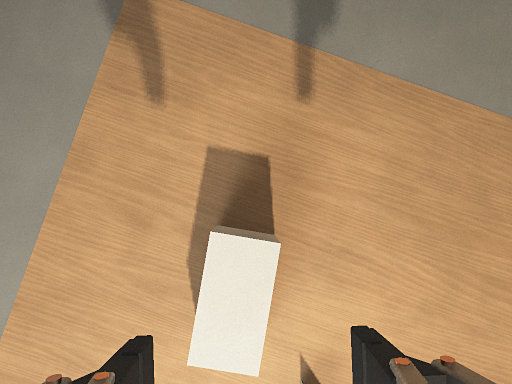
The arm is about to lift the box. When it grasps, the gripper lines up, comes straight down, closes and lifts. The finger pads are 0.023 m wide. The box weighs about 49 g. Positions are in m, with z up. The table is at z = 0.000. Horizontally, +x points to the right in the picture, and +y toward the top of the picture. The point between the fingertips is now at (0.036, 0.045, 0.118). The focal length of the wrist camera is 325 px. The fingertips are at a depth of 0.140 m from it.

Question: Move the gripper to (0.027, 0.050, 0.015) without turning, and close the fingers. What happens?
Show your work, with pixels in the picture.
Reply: Open fingertips: (181, 287) and (294, 282)
Their height above the table: 0.015 m
Way in: clear.
The fingers overlap it by 0.034 m from their tips.
Width at the pads: 0.051 m
Once gripped, the pads press on it about 10° from head-on.
Weight: about 49 g
Center of mass: (235, 292), 0.003 m horizontally from the middle of where it's gripped
The pads can hold that.
Answer: It's held firmly, and lifts cleanly.

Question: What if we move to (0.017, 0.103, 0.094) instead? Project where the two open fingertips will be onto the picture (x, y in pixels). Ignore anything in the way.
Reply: (130, 226) and (297, 220)

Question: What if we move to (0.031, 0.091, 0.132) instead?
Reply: (132, 264) and (348, 256)

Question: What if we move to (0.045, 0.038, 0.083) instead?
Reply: (190, 344) and (346, 337)

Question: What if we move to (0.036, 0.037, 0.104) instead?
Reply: (163, 367) and (341, 359)

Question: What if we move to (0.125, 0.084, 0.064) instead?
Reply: (329, 252) and (467, 246)

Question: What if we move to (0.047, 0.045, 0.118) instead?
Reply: (178, 365) and (374, 355)
